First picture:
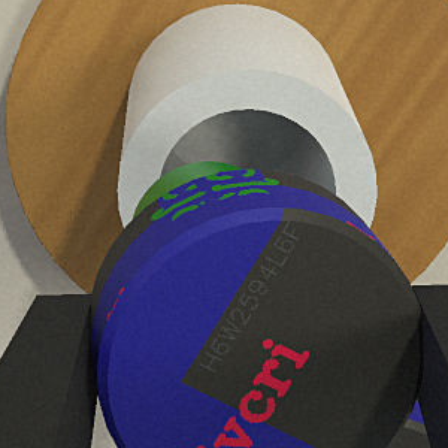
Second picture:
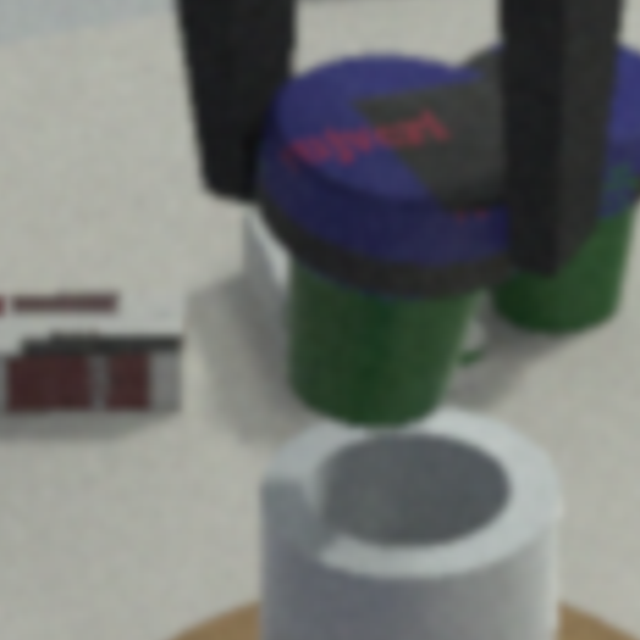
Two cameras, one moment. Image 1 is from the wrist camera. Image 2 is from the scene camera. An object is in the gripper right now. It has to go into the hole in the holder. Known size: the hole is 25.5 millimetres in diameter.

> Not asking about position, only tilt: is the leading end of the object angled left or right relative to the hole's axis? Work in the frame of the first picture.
left
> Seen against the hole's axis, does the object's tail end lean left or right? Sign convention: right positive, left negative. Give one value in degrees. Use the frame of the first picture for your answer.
9
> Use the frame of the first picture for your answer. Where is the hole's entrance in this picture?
(247, 193)
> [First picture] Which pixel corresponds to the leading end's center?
(204, 233)
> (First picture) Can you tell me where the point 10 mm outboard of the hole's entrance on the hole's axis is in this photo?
(251, 222)
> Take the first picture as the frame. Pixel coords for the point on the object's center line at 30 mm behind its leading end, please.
(252, 340)
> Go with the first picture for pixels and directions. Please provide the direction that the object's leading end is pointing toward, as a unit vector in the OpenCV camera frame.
[-0.13, -0.20, 0.97]
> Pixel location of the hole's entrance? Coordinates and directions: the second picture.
(409, 489)
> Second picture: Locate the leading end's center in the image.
(365, 381)
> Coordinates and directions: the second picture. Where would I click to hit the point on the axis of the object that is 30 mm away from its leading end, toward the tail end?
(404, 173)
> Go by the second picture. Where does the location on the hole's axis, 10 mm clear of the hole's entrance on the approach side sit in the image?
(410, 418)
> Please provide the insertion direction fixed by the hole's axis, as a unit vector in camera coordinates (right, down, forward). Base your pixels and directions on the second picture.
[-0.03, 0.95, 0.33]
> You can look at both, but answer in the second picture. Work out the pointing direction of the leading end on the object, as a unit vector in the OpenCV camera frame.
[-0.19, 0.92, 0.35]
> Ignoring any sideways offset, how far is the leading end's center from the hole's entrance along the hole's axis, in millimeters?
13.3 mm
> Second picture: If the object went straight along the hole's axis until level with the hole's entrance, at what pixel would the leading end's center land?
(364, 475)
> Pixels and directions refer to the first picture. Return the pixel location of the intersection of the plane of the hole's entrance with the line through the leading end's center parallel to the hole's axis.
(202, 193)
